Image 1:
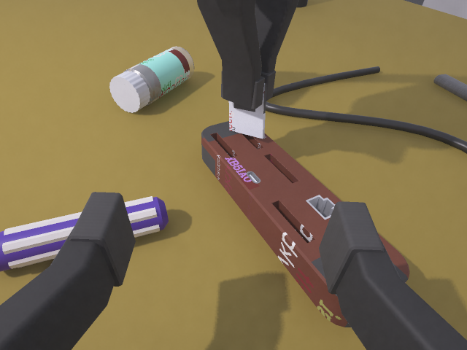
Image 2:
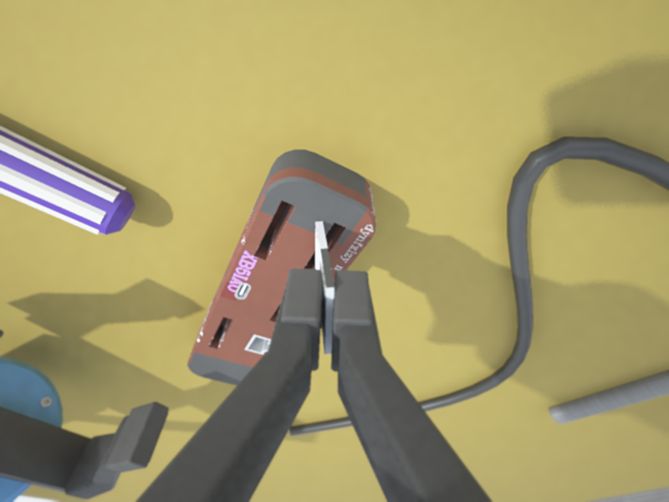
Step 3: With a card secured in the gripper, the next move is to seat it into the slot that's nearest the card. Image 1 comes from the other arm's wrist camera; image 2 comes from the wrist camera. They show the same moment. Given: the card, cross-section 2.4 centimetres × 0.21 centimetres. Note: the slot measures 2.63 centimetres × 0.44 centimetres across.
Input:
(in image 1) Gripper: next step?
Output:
Tilt the card's back end 4° to the right and 11° toward the viewer, pivoting on its leading end. Twist it 25° clockwise, as seen from its back end. Shift the card 0.18 cm to the right. Then slide it straight in.
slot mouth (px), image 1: [249, 137]
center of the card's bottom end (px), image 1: [246, 134]
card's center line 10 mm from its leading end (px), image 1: [246, 118]
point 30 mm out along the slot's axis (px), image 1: [253, 91]
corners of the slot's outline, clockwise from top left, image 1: [235, 127], [241, 126], [263, 147], [257, 149]
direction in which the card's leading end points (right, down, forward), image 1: [0.01, 0.87, 0.49]
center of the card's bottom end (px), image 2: [318, 252]
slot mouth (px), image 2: [322, 252]
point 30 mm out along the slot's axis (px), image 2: [317, 326]
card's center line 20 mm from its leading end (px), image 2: [324, 292]
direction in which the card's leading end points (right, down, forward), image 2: [-0.12, -0.55, 0.83]
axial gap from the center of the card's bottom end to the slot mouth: 0.20 cm
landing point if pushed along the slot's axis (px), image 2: [319, 248]
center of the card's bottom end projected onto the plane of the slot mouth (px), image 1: [246, 136]
